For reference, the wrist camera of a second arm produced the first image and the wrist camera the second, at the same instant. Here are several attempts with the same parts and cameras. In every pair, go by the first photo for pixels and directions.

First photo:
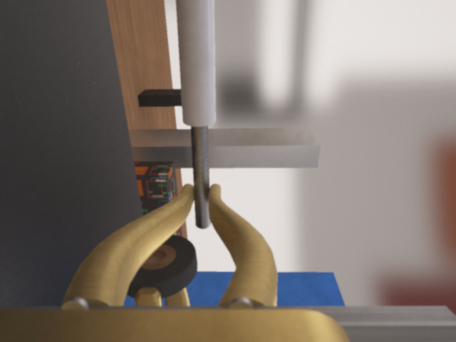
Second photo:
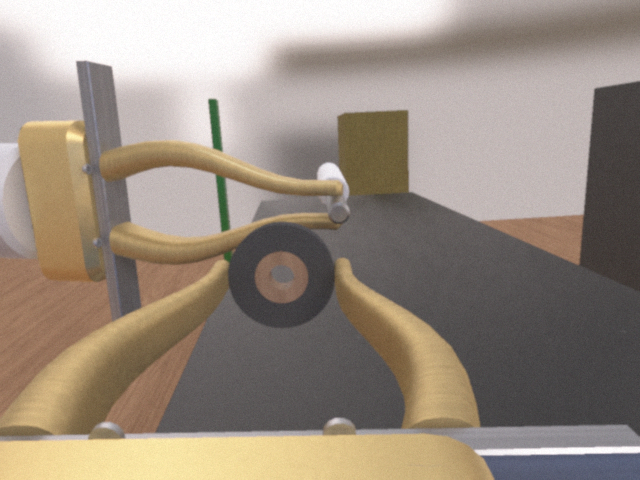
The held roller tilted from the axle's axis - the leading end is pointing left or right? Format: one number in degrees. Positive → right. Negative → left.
-4
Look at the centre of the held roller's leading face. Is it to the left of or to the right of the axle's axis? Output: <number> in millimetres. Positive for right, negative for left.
-26
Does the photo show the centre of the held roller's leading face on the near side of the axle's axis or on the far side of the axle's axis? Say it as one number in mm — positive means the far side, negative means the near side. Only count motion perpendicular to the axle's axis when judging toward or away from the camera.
-18
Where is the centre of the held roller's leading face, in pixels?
[156, 256]
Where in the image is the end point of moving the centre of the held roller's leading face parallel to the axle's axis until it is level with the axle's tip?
[155, 250]
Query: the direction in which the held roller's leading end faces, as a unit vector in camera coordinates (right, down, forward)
[-0.06, -0.91, -0.40]

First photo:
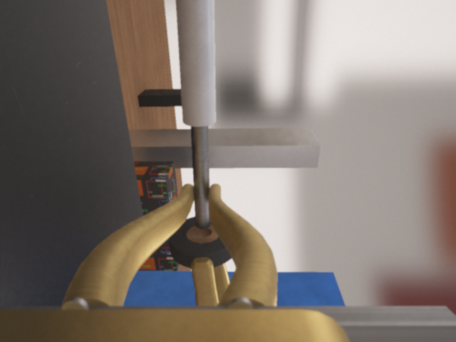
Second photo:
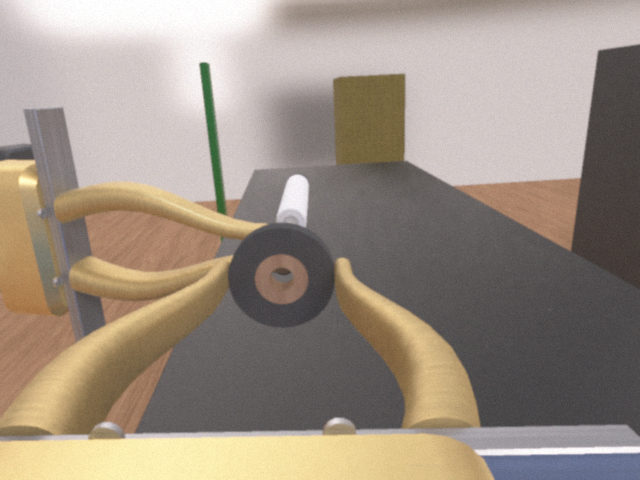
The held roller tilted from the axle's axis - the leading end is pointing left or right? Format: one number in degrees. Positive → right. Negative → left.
-3
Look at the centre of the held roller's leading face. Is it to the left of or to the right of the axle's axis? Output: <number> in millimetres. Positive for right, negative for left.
0
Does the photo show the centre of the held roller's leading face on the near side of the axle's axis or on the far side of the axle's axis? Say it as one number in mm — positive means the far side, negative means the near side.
0
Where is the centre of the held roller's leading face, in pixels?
[203, 232]
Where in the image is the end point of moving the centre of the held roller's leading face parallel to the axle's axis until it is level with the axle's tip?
[203, 225]
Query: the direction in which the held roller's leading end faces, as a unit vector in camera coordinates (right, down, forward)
[-0.04, -0.92, -0.40]

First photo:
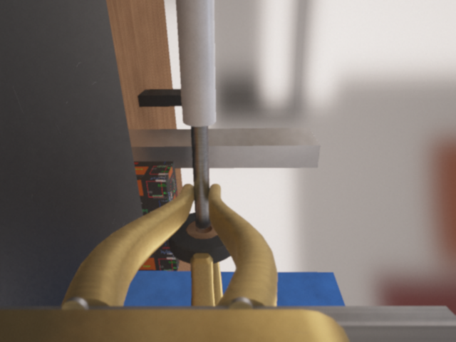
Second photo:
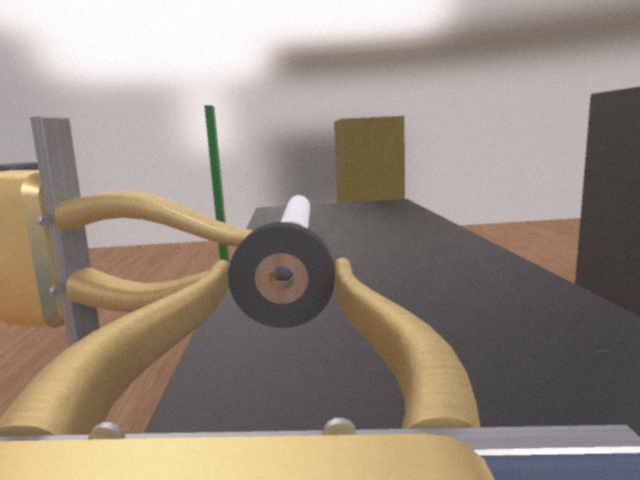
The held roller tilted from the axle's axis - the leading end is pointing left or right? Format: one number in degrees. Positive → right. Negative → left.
0
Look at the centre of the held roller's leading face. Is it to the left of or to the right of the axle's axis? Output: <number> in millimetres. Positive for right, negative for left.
0
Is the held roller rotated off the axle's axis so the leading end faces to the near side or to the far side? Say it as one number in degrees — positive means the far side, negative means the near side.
0
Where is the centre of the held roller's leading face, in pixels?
[203, 228]
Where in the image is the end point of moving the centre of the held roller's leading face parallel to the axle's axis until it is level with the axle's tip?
[203, 225]
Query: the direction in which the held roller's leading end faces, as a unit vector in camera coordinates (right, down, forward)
[0.00, -0.92, -0.40]

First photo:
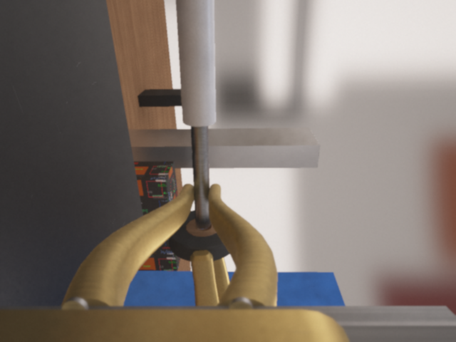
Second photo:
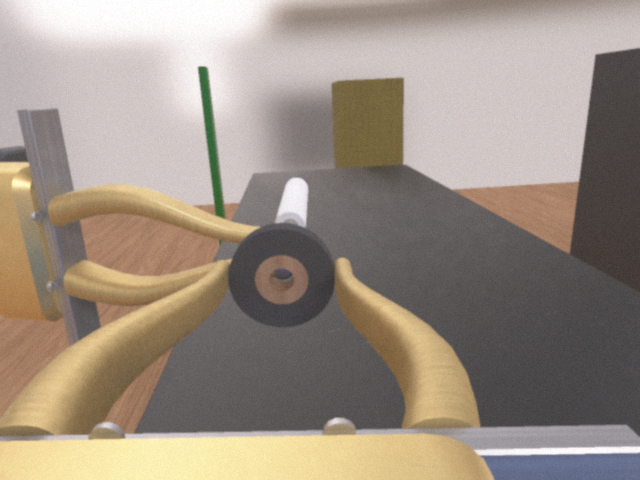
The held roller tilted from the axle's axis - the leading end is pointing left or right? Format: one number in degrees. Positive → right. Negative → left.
0
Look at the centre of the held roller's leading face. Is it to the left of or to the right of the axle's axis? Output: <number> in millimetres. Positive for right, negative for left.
0
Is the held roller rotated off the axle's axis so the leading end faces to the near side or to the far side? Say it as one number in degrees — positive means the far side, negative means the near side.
0
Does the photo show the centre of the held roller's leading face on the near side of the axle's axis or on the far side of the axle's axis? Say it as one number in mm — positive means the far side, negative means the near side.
0
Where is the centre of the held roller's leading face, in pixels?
[203, 226]
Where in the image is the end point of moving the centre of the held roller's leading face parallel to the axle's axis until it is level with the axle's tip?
[203, 225]
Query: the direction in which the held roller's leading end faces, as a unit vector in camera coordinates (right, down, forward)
[0.00, -0.92, -0.40]
